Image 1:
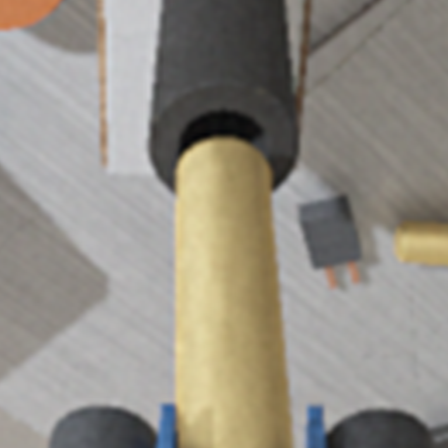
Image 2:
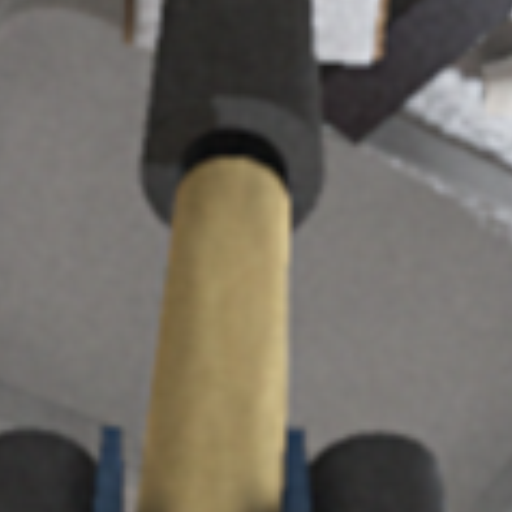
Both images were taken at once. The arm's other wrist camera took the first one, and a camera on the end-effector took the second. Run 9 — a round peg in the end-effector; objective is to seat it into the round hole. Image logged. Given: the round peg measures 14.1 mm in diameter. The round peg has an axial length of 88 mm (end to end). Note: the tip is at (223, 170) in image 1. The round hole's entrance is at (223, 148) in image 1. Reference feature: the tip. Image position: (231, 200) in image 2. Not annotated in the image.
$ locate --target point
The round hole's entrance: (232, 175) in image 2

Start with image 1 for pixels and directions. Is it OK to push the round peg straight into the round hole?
Yes. It's lined up and straight, so guide it straight in.
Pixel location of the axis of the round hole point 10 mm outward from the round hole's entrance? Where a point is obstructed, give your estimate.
(223, 185)
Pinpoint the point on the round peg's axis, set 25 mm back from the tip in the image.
(227, 278)
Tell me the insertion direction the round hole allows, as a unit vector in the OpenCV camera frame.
[-0.03, -0.66, 0.75]
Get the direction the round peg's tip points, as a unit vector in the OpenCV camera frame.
[-0.05, -0.68, 0.73]
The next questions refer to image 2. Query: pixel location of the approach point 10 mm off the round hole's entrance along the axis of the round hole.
(231, 218)
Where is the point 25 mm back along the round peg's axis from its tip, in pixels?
(223, 315)
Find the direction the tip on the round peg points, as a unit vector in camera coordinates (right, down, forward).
[0.03, -0.57, 0.82]
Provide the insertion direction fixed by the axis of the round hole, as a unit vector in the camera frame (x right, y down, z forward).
[0.01, -0.60, 0.80]
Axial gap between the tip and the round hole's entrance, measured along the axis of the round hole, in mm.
6 mm
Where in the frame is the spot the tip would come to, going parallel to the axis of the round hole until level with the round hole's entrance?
(232, 175)
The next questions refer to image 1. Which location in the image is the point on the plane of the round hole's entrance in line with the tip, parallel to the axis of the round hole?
(223, 148)
